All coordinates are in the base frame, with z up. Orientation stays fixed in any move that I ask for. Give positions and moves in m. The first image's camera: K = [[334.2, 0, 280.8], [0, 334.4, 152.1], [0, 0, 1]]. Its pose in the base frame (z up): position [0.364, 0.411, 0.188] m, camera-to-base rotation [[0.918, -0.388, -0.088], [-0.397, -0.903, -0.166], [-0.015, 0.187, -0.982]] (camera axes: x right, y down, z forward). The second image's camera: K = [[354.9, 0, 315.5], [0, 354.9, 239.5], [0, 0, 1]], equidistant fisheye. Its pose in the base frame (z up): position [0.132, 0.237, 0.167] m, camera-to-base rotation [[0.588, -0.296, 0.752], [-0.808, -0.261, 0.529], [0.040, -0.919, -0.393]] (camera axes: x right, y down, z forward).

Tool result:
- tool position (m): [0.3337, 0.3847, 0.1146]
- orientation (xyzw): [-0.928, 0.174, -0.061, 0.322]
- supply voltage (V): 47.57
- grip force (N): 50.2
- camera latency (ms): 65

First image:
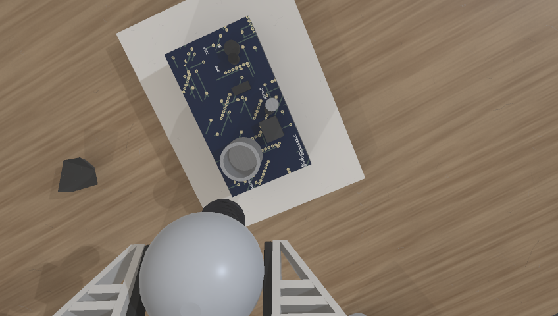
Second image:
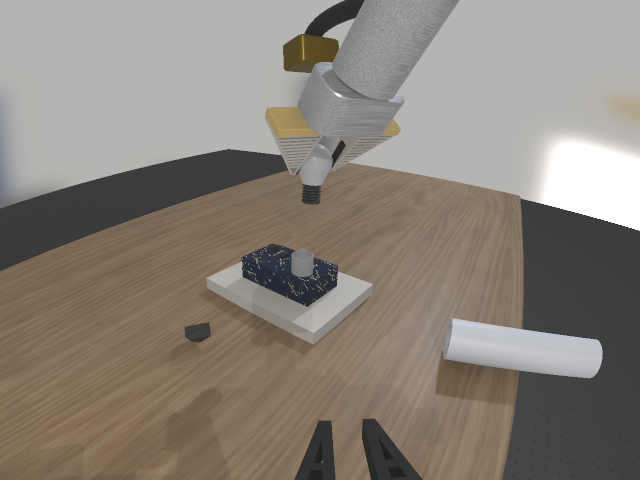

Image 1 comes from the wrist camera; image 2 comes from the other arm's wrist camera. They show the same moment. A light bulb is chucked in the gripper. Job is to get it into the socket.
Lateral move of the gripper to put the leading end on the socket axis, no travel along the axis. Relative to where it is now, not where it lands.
[0.0023, 0.0077, 0.0000]
